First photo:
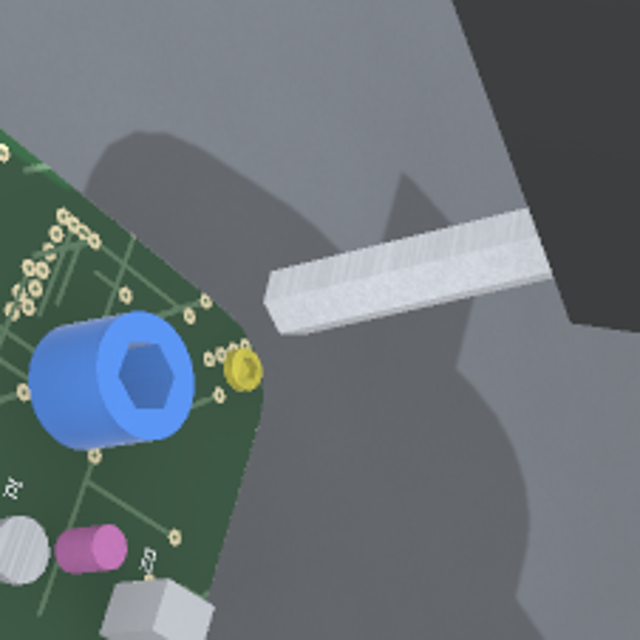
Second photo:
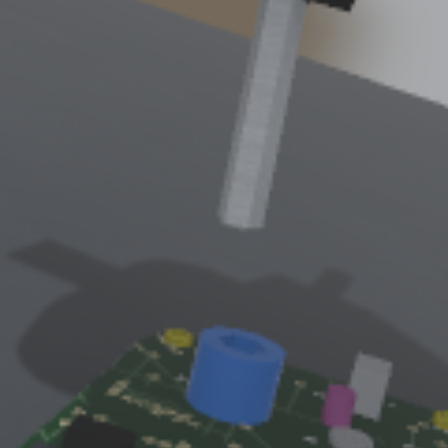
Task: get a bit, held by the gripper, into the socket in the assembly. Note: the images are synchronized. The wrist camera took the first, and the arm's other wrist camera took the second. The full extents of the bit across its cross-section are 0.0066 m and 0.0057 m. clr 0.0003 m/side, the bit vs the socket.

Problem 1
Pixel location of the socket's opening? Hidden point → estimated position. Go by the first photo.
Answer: (147, 375)
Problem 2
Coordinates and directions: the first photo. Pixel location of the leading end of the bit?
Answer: (284, 304)
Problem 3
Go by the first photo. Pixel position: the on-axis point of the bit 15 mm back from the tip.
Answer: (418, 272)
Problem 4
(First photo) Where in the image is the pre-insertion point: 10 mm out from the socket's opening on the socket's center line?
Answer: (226, 362)
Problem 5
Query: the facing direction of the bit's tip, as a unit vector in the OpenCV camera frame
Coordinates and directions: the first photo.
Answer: [-0.88, 0.16, 0.44]
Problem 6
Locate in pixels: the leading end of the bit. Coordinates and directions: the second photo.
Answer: (239, 224)
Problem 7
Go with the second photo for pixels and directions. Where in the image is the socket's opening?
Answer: (243, 344)
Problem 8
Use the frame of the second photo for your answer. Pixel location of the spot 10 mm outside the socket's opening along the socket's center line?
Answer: (259, 276)
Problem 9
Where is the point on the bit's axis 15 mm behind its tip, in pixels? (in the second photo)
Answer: (259, 121)
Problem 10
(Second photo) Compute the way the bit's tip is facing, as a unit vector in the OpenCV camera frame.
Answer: [-0.19, 0.98, 0.02]
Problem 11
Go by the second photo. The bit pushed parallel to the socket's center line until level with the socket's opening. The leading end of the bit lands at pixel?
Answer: (211, 337)
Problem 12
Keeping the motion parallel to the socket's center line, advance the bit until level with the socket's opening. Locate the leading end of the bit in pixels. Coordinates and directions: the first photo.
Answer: (151, 329)
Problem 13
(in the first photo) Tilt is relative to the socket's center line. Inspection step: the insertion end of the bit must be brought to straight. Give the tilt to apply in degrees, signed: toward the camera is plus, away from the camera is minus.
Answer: -2°
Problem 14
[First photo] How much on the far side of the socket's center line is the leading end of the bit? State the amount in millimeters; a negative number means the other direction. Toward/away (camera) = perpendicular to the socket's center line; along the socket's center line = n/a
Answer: 1.8
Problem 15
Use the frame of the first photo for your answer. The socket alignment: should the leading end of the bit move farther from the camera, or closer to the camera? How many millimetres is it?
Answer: 1.8 mm closer
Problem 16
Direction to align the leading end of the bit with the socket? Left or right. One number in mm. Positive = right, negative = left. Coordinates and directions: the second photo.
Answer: 4.6
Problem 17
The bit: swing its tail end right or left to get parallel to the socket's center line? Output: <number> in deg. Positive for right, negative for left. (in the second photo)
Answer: 3
